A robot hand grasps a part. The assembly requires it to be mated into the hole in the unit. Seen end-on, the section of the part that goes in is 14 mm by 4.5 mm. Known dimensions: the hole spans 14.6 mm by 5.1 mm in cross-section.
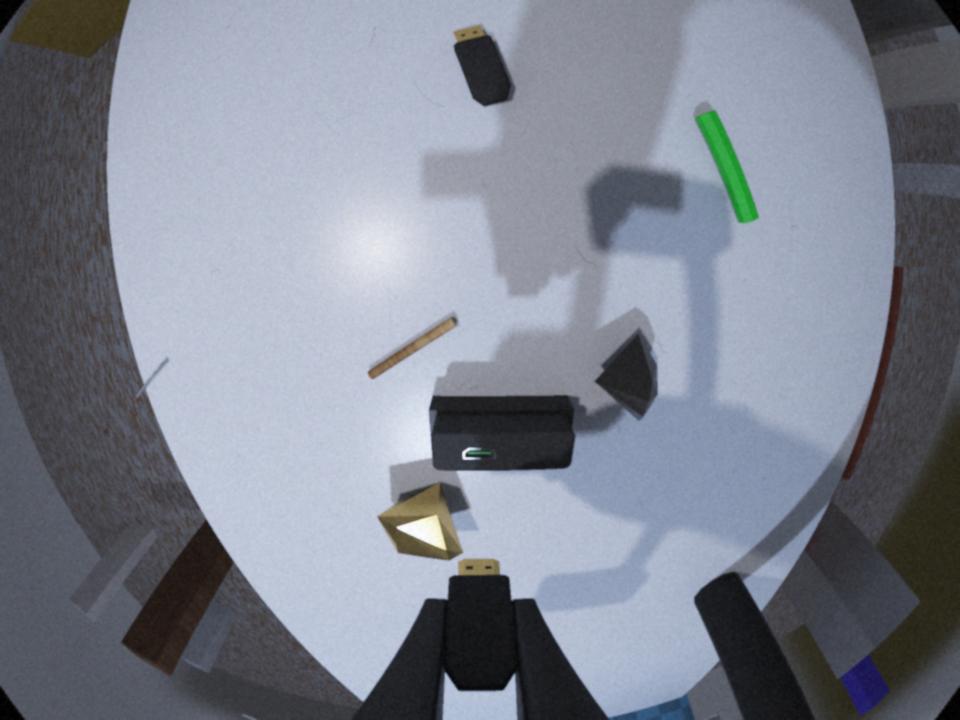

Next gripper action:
It's lined up and straight, so guide it straight in.
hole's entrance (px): (479, 453)
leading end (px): (478, 561)
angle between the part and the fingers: 1°
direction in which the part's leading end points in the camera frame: [-0.01, -0.34, 0.94]
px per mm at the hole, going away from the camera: 1.7
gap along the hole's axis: 67 mm
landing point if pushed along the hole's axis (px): (478, 454)
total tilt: 1°
